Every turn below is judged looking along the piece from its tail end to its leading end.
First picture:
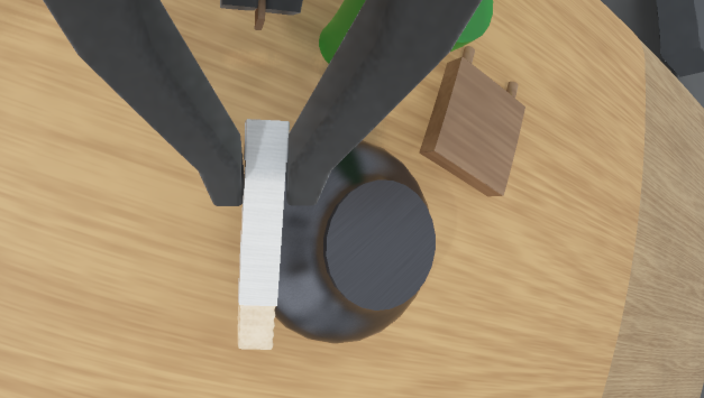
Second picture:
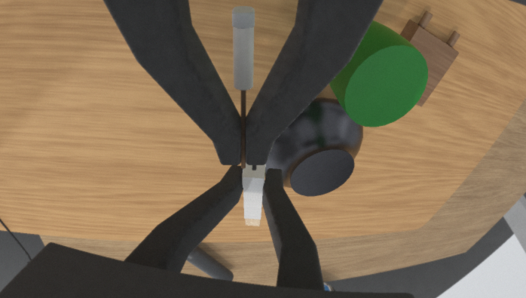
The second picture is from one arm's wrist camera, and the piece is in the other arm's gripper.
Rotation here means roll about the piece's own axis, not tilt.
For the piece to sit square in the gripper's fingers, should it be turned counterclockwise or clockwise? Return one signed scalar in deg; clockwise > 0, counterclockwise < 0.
-3
